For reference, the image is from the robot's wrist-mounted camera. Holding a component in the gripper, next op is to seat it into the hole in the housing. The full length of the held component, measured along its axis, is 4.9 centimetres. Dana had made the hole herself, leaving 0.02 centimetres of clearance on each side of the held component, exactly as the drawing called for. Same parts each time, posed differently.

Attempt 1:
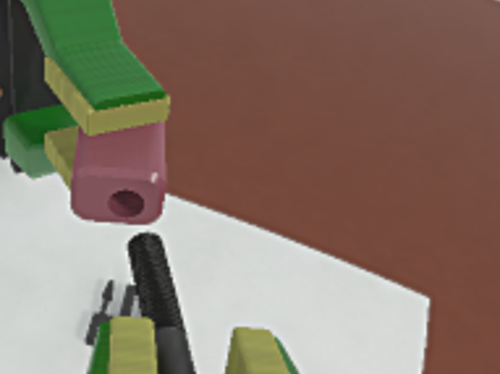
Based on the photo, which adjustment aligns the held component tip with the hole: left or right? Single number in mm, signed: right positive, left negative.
-4.3
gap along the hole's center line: 12.7 mm

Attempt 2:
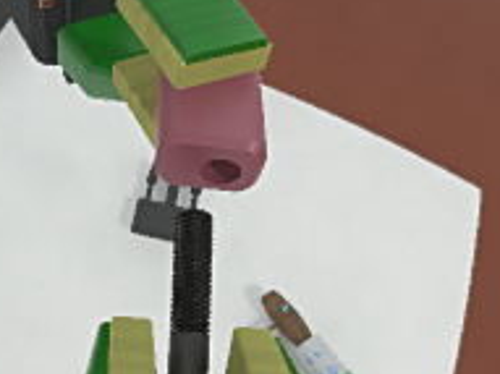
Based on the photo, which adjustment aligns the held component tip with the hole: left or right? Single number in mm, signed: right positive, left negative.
5.4
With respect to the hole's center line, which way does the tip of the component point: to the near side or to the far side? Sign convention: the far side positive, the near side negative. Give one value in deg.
-5
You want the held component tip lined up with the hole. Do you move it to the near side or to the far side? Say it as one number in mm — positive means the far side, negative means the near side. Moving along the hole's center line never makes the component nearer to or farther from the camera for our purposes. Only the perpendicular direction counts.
-5.6
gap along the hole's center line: 7.0 mm

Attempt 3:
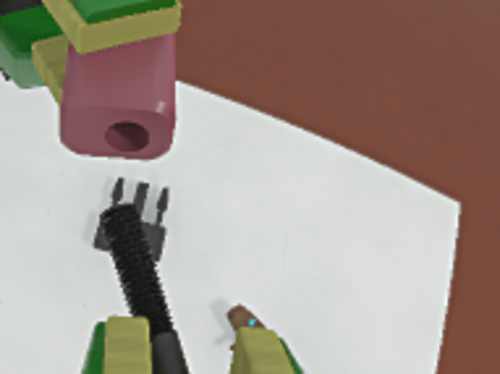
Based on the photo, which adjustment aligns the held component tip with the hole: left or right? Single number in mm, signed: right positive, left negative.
1.0
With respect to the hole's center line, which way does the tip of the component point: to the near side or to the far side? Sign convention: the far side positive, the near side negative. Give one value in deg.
-19
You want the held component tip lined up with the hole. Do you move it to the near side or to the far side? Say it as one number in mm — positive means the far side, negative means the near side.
-10.6
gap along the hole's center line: 9.5 mm

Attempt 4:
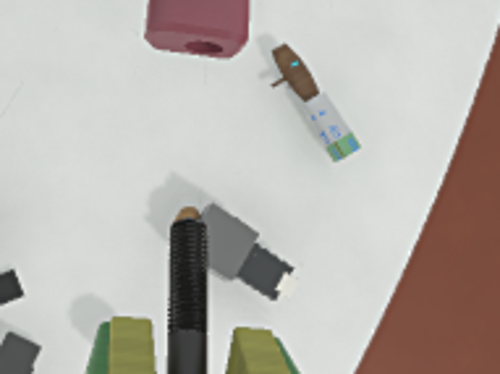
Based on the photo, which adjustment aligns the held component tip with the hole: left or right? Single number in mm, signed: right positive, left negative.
-0.4
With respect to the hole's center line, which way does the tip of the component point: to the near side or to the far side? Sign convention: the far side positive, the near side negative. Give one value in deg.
33
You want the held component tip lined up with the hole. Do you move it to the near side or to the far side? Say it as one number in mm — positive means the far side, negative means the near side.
1.6
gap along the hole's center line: 40.0 mm
